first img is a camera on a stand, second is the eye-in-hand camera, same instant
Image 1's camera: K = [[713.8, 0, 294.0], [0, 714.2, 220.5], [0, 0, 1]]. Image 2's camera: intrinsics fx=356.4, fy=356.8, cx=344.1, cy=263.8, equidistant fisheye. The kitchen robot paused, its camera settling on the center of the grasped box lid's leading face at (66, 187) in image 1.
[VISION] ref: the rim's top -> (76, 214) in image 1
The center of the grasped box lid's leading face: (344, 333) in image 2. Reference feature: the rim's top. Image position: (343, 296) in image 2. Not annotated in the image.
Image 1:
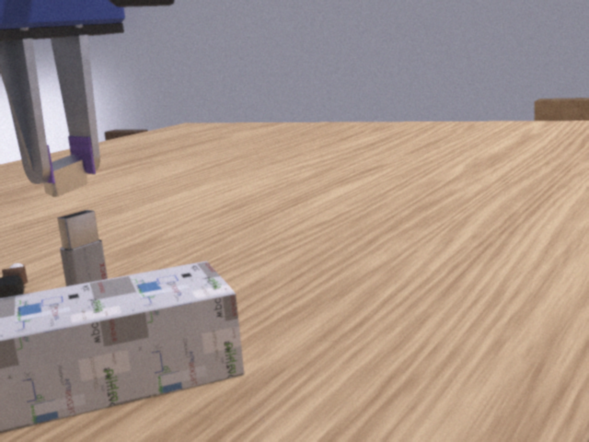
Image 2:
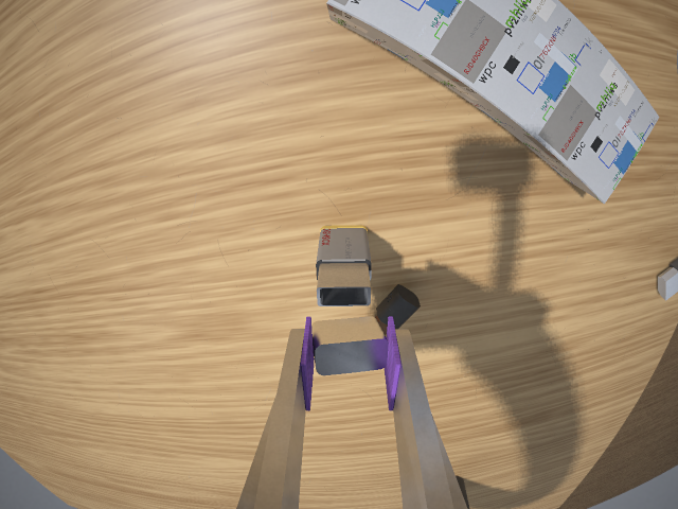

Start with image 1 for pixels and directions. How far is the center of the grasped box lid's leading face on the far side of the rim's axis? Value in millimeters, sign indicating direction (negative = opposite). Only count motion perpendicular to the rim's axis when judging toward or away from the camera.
4.3
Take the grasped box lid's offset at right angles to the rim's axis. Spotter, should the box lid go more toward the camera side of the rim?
Yes
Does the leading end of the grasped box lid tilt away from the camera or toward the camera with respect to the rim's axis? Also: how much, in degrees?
Away, 14°
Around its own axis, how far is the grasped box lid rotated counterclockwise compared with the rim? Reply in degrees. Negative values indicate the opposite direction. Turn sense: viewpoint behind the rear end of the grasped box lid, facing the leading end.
-1
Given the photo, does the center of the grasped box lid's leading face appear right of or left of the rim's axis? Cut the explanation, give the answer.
Left
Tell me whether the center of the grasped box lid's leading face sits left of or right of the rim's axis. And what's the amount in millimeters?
Left, 2.8 mm
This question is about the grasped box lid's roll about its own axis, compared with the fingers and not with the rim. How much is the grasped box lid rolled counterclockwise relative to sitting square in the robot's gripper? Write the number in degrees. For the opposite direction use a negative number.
1
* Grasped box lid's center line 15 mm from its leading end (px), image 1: (62, 165)
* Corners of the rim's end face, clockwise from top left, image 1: (56, 217), (86, 209), (95, 210), (64, 219)
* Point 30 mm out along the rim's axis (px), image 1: (68, 165)
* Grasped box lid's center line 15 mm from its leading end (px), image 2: (351, 355)
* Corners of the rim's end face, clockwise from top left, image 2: (316, 287), (371, 286), (370, 305), (317, 306)
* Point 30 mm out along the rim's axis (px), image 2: (343, 349)
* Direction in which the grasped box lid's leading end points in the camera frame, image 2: [-0.16, -0.32, 0.93]
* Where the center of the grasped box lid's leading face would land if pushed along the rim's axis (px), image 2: (344, 307)
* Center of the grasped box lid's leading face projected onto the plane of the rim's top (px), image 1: (71, 213)
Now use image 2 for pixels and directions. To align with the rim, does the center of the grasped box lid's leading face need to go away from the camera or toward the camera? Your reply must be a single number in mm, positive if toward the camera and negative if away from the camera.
5.1
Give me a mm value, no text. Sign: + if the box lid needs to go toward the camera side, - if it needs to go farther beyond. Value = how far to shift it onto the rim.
5.1
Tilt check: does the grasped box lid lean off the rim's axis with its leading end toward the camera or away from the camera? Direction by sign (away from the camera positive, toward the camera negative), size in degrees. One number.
11
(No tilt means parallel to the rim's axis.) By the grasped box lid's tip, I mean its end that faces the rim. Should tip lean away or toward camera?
toward
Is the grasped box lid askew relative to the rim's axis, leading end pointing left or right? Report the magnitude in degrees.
Left, 9°
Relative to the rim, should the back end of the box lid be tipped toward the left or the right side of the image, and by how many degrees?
Toward the left side, 9 degrees
